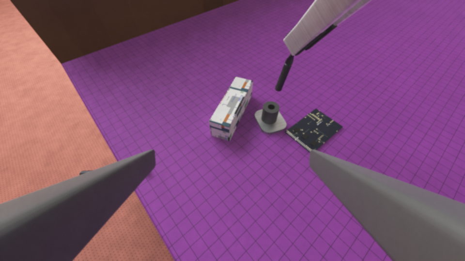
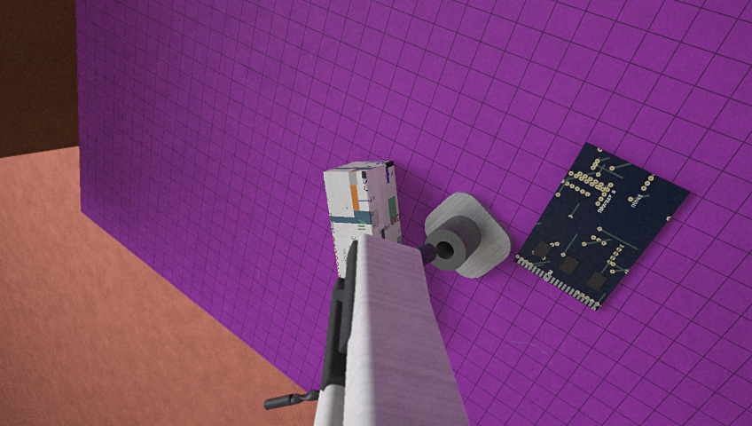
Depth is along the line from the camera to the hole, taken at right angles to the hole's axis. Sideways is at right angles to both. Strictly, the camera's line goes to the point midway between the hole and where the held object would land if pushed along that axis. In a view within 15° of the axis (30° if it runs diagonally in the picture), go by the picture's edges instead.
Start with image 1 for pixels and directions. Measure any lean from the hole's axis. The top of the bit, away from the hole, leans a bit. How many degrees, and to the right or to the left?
8° to the right
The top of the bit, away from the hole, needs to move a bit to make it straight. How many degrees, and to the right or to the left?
8° to the left
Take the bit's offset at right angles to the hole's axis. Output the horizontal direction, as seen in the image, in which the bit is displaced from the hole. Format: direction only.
right
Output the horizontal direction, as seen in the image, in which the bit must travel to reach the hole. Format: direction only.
left
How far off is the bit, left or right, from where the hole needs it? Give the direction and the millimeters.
3.4 mm right
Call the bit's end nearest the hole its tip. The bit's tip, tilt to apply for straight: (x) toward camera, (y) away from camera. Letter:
y
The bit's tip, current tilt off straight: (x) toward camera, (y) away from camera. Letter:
x
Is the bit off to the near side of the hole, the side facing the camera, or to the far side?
far
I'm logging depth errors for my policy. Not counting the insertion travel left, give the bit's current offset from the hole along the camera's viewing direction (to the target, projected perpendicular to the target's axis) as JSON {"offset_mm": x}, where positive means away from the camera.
{"offset_mm": 7.8}
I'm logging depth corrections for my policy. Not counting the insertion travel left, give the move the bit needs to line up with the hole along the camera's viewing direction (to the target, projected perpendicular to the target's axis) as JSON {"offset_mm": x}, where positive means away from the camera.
{"offset_mm": -7.8}
